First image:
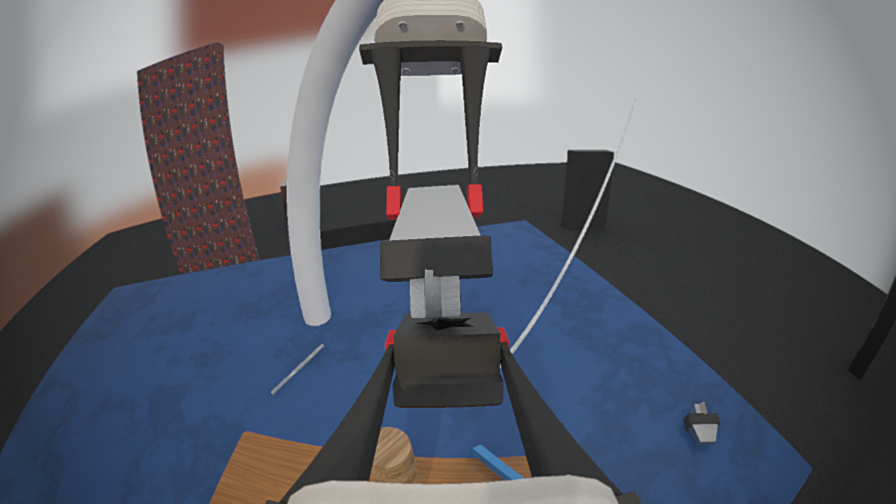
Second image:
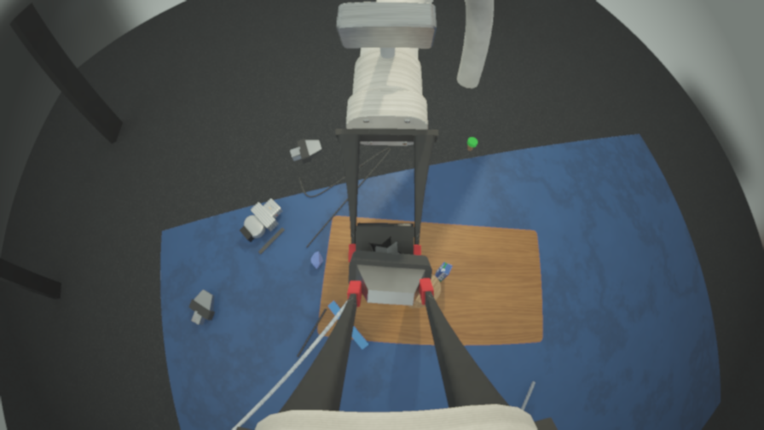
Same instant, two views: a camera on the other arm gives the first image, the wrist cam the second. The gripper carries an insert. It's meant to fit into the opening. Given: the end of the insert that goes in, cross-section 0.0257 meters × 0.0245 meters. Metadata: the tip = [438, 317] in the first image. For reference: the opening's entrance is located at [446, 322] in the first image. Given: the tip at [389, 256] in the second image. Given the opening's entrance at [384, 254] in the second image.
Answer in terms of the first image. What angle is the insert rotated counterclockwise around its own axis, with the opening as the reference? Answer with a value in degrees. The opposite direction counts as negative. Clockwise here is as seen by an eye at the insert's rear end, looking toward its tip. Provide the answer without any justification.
-4
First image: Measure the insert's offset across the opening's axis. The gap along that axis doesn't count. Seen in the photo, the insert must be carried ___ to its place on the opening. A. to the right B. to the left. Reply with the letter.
A
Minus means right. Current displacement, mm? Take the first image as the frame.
3.8 mm
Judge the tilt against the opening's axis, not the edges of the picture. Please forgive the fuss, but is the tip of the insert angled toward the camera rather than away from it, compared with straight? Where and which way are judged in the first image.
Yes
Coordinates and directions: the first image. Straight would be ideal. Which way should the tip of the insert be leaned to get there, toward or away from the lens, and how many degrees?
Away from the lens, 11°
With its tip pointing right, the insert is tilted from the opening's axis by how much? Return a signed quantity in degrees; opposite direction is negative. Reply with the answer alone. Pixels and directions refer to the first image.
1
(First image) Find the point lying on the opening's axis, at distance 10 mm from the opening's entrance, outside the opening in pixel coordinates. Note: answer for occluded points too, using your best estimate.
[446, 302]
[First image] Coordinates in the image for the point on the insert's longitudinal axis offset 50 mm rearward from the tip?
[435, 216]
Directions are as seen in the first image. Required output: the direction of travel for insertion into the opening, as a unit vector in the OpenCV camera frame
[0.02, 1.00, 0.04]
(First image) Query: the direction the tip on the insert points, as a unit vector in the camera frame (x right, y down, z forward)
[0.04, 0.99, -0.16]
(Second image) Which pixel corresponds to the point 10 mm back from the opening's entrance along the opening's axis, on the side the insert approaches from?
[384, 257]
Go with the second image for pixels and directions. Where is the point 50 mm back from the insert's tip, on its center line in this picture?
[390, 286]
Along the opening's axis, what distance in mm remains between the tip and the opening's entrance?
2.7 mm
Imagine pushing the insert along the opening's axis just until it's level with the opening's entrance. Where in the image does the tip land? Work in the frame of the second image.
[389, 256]
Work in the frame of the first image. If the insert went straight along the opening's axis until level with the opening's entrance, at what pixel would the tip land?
[438, 322]
